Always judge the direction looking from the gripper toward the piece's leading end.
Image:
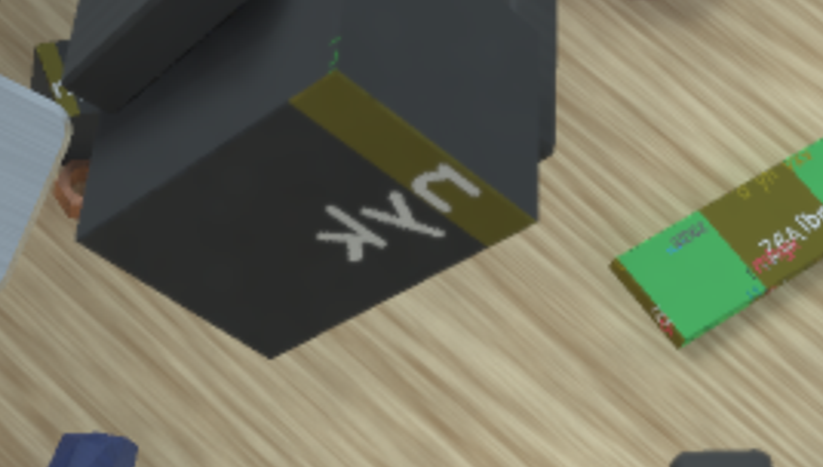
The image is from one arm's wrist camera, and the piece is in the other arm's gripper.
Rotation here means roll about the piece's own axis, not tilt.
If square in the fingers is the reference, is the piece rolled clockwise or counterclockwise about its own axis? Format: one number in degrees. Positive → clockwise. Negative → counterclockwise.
-5.5
